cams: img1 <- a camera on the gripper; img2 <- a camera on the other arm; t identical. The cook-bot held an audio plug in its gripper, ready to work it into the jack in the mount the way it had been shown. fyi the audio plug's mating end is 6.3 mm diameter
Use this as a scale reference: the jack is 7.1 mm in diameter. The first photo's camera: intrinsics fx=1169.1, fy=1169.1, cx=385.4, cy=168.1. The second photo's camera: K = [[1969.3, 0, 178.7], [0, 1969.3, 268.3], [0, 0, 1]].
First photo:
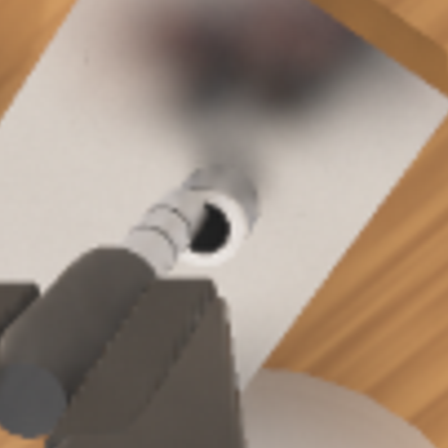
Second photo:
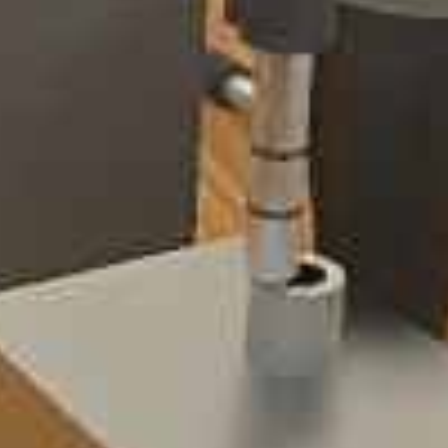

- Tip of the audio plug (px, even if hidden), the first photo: [182, 210]
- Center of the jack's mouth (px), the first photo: [203, 228]
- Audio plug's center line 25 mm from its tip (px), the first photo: [127, 277]
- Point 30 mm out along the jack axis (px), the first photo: [149, 316]
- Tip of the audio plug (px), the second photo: [270, 276]
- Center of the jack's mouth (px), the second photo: [297, 274]
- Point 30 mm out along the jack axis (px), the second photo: [315, 32]
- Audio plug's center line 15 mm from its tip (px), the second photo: [277, 160]
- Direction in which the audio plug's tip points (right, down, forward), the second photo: [-0.03, 0.88, 0.48]
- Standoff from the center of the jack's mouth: 0.2 mm
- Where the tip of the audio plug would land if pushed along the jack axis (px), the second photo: [269, 278]
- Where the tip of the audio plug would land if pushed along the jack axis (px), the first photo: [183, 209]

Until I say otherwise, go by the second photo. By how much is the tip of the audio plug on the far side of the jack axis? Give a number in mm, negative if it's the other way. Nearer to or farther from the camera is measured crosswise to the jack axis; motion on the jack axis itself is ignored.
-1.6

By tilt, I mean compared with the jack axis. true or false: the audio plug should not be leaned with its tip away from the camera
true

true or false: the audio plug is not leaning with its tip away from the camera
false
